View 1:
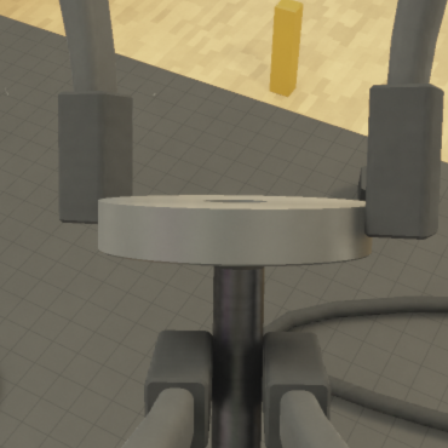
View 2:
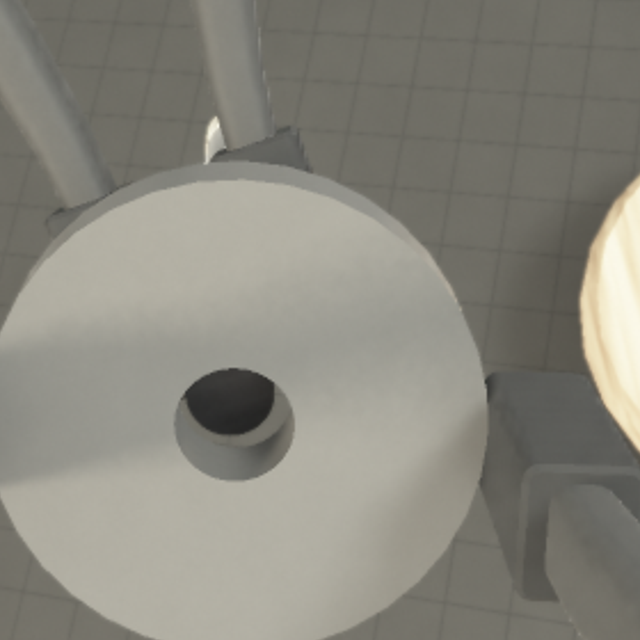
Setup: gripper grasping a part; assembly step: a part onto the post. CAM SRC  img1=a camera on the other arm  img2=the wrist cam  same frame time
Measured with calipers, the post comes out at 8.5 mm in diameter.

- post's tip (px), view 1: [239, 266]
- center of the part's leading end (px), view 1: [234, 249]
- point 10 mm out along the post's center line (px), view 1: [240, 206]
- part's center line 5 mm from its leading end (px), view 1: [234, 219]
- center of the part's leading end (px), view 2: [235, 394]
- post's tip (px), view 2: [229, 394]
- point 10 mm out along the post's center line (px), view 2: [228, 433]
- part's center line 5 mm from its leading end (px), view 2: [234, 413]
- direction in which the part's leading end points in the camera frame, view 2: [0.05, -0.25, 0.97]
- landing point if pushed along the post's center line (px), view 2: [235, 383]
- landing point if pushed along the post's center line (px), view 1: [234, 267]
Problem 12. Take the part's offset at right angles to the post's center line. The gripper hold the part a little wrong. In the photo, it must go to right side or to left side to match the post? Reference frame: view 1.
Right side
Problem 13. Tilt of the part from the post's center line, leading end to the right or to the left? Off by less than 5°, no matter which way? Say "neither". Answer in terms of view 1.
neither
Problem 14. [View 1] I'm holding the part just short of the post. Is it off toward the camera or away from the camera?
It's off toward the camera.
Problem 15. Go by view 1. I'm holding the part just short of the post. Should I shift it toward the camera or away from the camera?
I should shift it away from the camera.
